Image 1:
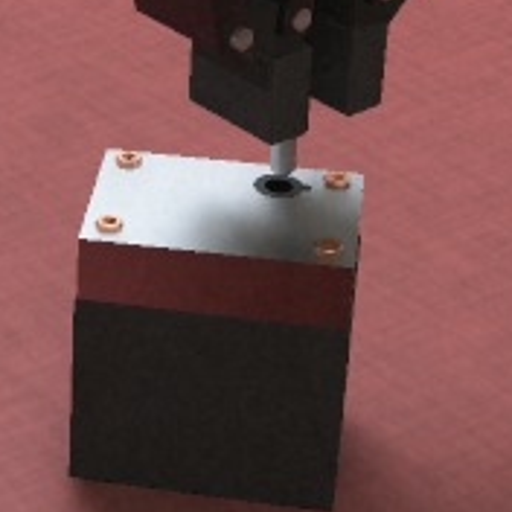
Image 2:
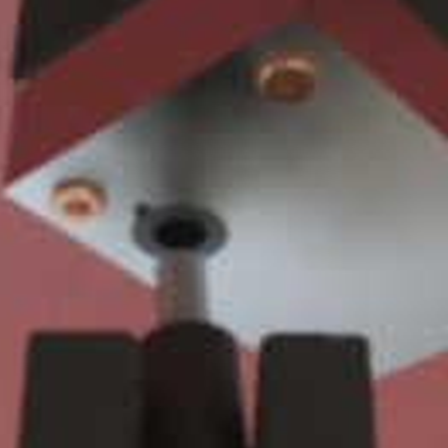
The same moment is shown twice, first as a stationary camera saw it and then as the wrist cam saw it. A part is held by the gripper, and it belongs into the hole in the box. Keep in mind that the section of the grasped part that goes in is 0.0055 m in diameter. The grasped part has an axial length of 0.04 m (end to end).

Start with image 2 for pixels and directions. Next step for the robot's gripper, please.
Swing the part's back end 4.9 degrees left, pivoting on its tip. Move the part 1.0 mm away from the camera. Then push it straight in.
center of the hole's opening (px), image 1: (278, 186)
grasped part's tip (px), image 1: (282, 170)
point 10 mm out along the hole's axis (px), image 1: (281, 144)
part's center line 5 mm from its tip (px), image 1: (283, 150)
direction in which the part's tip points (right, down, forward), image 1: [0.09, 0.85, 0.52]
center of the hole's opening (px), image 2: (179, 234)
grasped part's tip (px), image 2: (179, 260)
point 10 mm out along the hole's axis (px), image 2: (177, 311)
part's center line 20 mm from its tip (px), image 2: (193, 426)
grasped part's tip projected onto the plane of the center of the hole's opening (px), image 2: (180, 228)
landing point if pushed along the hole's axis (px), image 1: (281, 188)
